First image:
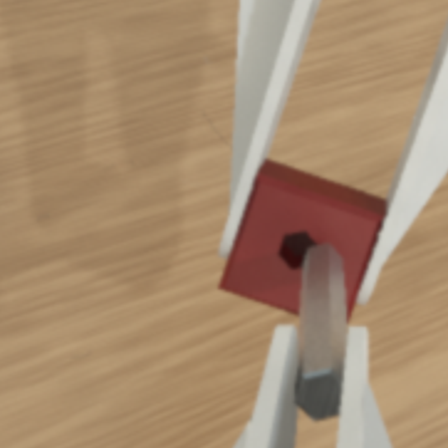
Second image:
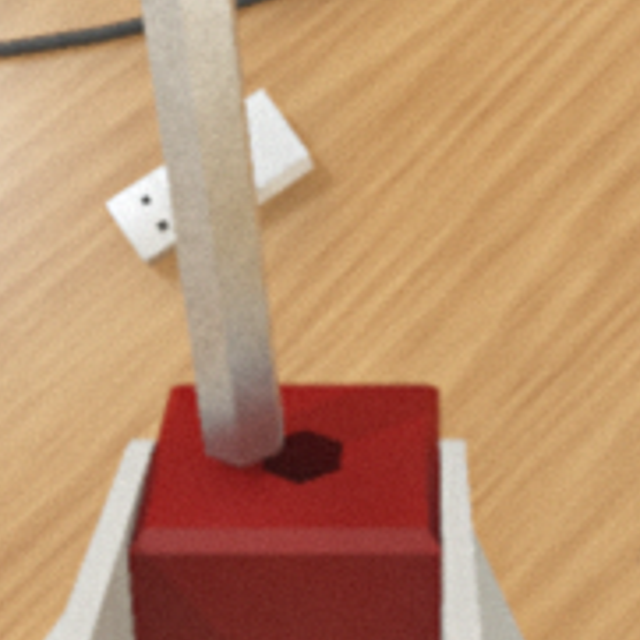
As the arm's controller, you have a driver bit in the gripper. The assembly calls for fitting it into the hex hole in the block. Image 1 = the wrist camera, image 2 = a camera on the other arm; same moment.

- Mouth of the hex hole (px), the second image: (302, 455)
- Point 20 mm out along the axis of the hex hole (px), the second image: (296, 270)
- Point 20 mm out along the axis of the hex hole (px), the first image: (288, 281)
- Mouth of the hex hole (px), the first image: (298, 250)
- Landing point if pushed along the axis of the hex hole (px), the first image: (323, 259)

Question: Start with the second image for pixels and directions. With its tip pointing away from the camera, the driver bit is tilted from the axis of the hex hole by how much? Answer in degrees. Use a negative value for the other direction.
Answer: 3

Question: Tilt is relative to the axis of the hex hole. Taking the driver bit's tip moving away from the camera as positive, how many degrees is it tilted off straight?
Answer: 3°
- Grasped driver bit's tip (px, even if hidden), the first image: (322, 261)
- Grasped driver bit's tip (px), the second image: (245, 442)

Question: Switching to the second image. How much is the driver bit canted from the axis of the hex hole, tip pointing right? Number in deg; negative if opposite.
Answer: 4

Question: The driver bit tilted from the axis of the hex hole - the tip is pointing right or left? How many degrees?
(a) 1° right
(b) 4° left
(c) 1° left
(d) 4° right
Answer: d

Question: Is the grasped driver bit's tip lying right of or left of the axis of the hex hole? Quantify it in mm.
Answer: 5 mm left

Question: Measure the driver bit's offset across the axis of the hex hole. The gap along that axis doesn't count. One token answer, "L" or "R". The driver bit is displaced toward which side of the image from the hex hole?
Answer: L
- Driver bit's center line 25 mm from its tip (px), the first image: (322, 297)
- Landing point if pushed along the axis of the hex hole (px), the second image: (246, 455)
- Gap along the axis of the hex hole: 1 mm

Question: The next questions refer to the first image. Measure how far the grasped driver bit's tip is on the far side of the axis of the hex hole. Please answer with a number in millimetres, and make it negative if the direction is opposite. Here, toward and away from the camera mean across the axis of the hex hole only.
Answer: 0

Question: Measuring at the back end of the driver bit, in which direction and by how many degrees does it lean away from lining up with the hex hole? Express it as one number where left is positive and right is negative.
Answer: -3°

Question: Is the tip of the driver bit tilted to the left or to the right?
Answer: The tip is tilted to the left.

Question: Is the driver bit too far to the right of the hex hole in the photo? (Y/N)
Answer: Y

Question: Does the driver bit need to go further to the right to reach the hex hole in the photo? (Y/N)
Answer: N

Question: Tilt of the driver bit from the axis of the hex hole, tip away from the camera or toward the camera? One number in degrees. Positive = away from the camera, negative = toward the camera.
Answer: 3

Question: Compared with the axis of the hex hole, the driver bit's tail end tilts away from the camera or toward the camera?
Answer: Toward
